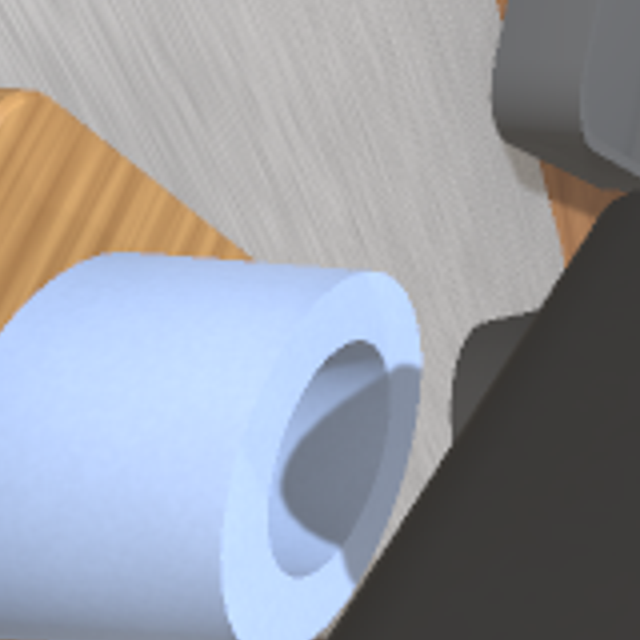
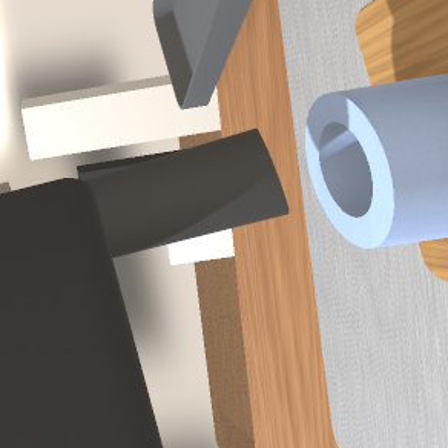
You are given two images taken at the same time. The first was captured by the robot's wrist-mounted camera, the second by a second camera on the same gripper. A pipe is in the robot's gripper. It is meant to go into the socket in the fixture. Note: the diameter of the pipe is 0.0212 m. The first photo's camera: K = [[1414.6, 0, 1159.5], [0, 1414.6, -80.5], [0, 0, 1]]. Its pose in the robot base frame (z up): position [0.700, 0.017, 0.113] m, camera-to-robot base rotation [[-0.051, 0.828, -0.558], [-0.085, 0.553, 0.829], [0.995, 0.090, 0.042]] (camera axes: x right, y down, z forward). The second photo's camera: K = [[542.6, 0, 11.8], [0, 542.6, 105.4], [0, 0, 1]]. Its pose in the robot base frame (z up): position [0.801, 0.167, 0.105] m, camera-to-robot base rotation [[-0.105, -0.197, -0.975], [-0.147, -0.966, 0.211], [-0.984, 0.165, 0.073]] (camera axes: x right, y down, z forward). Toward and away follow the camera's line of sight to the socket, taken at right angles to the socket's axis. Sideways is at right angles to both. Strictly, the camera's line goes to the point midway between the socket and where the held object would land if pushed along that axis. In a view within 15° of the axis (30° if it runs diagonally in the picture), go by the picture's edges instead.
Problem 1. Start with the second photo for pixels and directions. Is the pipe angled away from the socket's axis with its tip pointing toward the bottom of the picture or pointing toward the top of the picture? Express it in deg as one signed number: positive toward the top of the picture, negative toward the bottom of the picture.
7
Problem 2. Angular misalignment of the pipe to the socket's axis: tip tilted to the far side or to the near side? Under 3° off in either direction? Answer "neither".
near side
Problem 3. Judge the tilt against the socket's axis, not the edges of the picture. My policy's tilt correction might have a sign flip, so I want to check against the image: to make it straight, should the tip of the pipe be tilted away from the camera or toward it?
The tip should be tilted away from the camera.
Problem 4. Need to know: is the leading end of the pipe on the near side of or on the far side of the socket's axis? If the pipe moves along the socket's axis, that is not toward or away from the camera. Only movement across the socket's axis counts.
far side
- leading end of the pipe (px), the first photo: (498, 426)
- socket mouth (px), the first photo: (333, 455)
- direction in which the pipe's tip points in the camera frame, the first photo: [-0.98, 0.20, -0.09]
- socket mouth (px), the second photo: (343, 169)
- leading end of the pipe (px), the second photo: (271, 170)
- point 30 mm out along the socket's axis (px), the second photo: (210, 189)
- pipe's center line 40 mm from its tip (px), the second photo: (111, 214)
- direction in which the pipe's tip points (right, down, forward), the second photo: [0.90, -0.32, -0.31]
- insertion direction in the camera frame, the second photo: [0.98, -0.17, -0.07]
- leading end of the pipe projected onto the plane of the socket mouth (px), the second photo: (331, 161)
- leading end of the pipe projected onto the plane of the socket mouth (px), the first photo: (358, 416)
